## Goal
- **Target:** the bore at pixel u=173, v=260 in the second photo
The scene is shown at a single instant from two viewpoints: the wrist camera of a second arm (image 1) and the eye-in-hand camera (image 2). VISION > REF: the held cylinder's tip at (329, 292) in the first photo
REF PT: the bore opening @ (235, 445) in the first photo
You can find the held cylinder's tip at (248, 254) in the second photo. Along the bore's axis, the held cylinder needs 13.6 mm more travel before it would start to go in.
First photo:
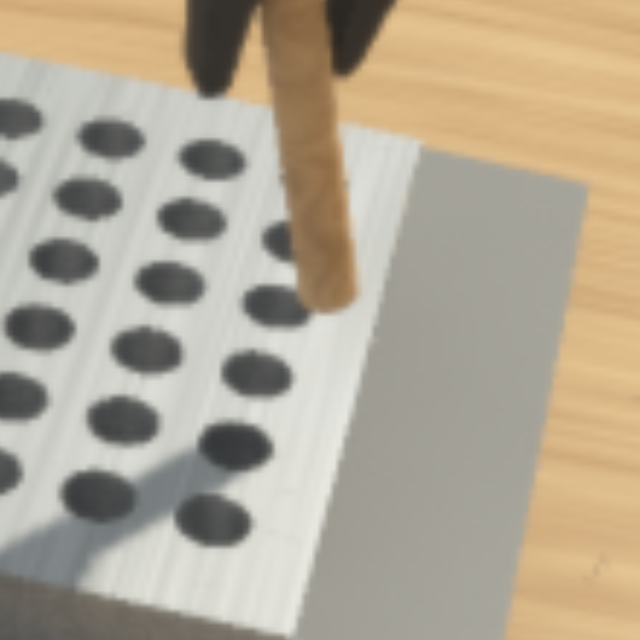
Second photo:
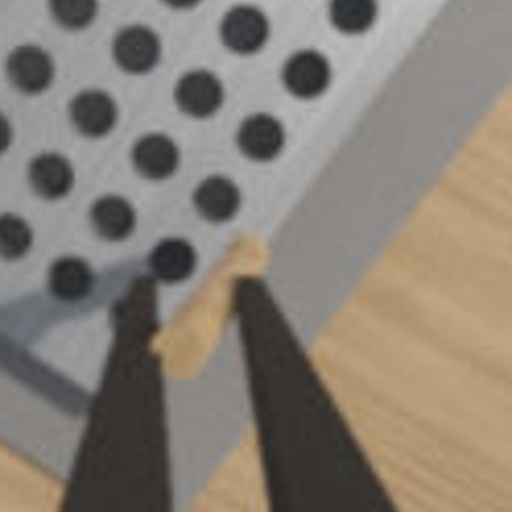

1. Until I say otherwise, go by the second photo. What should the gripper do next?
Swing the held cylinder's back end 14° to the right, pivoting on its tip. Move the held cylinder 9.8 mm to the left and 4.3 mm toward the bottom of the picture. Then guide it straight in.
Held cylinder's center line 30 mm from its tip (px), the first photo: (297, 50)
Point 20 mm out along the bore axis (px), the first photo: (262, 284)
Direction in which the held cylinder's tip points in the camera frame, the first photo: [0.14, 0.56, 0.82]
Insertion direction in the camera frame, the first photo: [-0.10, 0.63, 0.77]
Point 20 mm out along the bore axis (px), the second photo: (179, 296)
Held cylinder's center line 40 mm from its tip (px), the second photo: (193, 330)
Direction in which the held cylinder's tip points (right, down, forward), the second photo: [0.25, -0.25, 0.94]
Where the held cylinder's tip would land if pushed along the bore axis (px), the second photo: (239, 232)
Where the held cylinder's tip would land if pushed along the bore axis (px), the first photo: (309, 399)
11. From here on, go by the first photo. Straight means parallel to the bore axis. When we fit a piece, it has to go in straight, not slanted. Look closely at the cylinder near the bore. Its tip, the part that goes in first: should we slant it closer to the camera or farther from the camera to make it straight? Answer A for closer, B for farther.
A
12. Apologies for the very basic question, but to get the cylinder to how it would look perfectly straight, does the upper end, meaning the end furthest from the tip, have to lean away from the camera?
Yes
